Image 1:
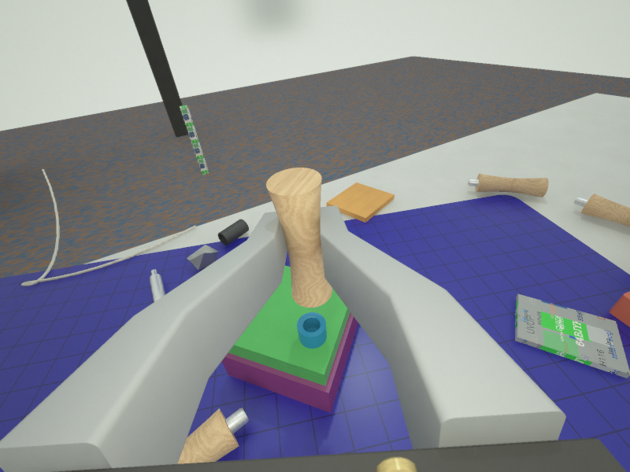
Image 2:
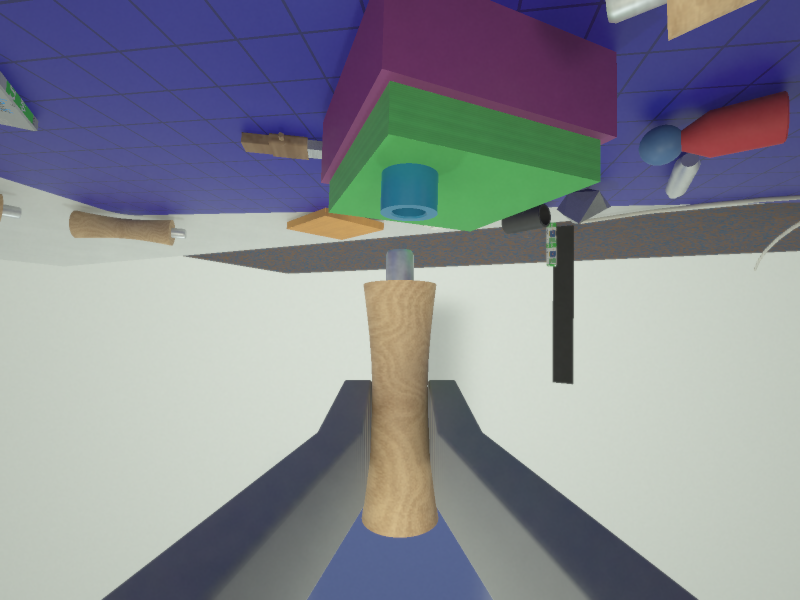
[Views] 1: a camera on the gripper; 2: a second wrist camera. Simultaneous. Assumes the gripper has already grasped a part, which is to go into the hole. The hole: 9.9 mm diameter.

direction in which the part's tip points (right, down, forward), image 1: [0.10, 0.77, 0.64]
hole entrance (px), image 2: (408, 213)
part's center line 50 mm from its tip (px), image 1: (302, 235)
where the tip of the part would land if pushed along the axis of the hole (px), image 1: (315, 313)
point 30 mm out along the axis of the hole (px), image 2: (406, 315)
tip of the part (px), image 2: (399, 251)
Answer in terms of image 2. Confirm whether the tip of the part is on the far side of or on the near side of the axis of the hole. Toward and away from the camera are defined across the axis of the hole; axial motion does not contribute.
far side
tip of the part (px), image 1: (313, 302)
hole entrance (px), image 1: (311, 324)
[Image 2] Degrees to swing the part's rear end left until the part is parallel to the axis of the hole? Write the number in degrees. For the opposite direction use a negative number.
1.6
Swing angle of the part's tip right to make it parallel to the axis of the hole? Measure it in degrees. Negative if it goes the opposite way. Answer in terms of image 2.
1.6
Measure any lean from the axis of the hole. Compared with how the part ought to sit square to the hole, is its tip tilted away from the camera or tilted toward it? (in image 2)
Away from the camera
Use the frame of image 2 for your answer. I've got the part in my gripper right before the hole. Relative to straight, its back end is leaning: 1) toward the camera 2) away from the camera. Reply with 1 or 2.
1
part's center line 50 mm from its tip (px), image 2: (399, 415)
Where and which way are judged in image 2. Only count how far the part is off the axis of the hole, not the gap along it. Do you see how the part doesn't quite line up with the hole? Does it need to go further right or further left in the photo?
It needs to go further right.
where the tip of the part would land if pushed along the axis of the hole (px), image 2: (400, 219)
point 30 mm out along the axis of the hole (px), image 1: (306, 288)
